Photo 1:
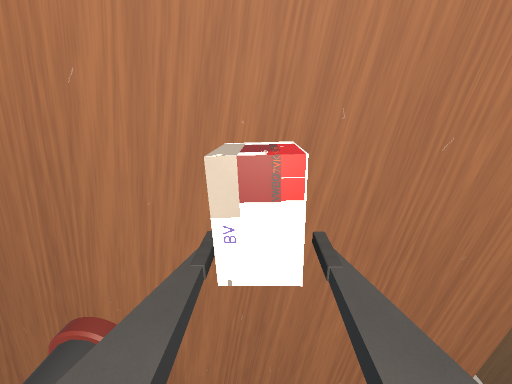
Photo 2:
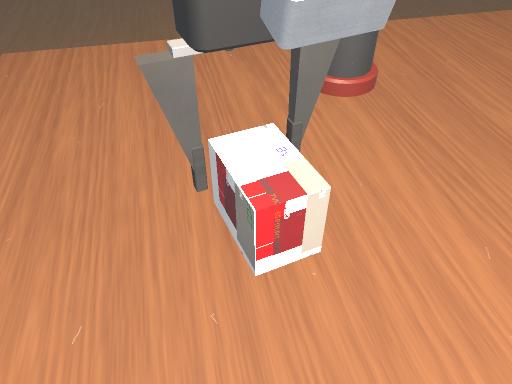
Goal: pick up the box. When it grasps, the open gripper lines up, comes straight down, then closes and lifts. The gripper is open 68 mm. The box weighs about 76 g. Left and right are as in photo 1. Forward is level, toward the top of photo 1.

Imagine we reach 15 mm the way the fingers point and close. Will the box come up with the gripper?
Yes

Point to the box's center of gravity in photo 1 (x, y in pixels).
(259, 206)
